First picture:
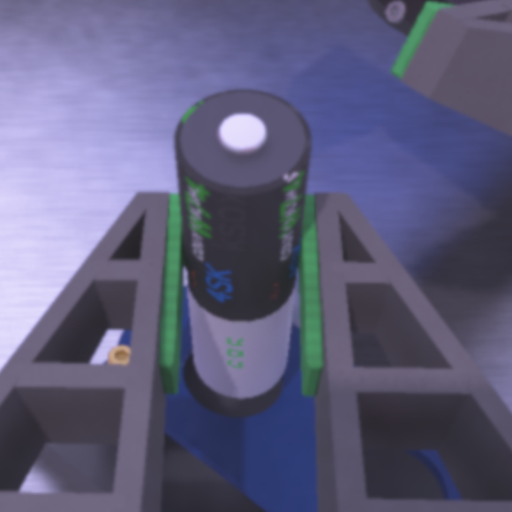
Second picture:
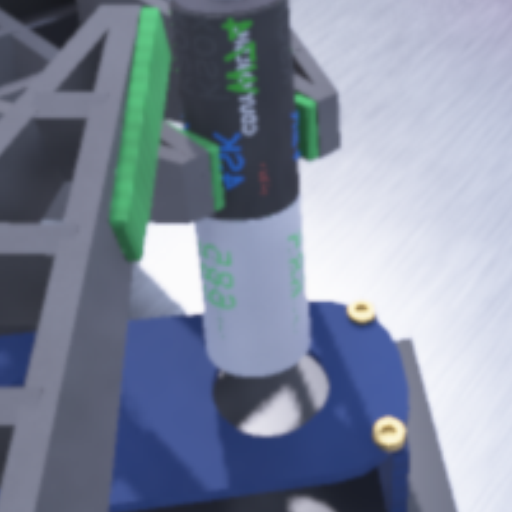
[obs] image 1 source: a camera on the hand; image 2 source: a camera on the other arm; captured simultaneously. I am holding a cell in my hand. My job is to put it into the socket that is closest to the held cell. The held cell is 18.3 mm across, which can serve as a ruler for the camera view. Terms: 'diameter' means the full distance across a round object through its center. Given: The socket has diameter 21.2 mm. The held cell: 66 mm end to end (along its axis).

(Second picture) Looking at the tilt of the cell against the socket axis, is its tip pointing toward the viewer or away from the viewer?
toward
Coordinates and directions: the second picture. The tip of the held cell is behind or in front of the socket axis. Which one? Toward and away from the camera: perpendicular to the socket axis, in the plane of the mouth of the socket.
behind
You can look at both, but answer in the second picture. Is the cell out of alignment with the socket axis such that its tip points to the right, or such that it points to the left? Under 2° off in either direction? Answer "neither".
neither
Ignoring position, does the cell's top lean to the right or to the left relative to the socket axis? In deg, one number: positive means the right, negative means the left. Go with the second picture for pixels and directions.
0
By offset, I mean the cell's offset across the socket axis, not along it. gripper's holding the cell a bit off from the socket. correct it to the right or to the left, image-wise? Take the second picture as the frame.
to the right
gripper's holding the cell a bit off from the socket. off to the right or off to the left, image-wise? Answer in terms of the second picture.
to the left
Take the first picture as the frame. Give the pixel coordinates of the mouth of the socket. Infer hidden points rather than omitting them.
(233, 373)
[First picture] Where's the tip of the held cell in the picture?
(240, 355)
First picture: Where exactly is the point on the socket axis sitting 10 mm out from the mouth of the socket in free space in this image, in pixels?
(240, 344)
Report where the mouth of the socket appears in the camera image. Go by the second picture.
(269, 384)
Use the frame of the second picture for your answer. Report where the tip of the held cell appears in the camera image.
(258, 344)
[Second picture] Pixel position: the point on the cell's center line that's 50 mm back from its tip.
(236, 84)
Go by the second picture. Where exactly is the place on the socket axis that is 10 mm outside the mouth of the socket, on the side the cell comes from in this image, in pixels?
(267, 347)
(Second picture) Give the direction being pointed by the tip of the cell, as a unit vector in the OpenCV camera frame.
[0.04, 0.92, 0.40]
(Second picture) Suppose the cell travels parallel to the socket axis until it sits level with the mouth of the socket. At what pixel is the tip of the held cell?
(261, 377)
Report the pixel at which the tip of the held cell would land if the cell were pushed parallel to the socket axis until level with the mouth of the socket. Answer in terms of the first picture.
(234, 382)
